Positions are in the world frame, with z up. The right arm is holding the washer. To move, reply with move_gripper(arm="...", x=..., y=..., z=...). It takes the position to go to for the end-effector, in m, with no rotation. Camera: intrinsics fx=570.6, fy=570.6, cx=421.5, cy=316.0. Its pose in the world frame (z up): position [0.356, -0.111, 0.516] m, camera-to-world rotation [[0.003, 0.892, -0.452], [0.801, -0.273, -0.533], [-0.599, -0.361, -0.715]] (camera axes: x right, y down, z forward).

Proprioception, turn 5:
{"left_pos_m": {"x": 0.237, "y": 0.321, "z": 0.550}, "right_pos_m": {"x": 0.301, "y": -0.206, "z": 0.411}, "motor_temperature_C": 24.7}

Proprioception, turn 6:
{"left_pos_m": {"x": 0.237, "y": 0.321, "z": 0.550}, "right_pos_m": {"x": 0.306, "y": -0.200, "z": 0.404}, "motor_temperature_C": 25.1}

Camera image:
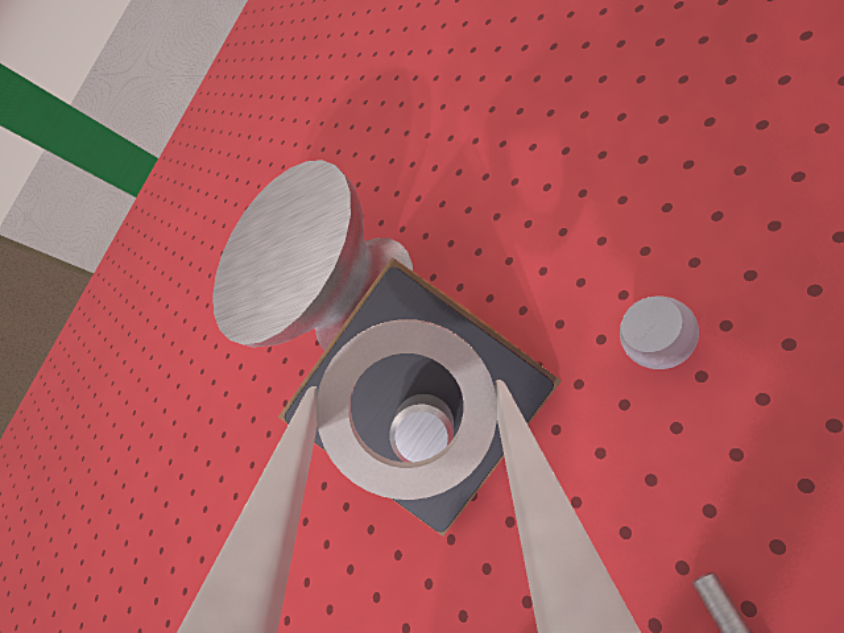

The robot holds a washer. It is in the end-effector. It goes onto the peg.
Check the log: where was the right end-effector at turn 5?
{"x": 0.301, "y": -0.206, "z": 0.411}

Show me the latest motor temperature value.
25.1 C

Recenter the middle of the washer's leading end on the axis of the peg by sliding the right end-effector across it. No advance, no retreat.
move_gripper(arm="right", x=0.322, y=-0.204, z=0.395)
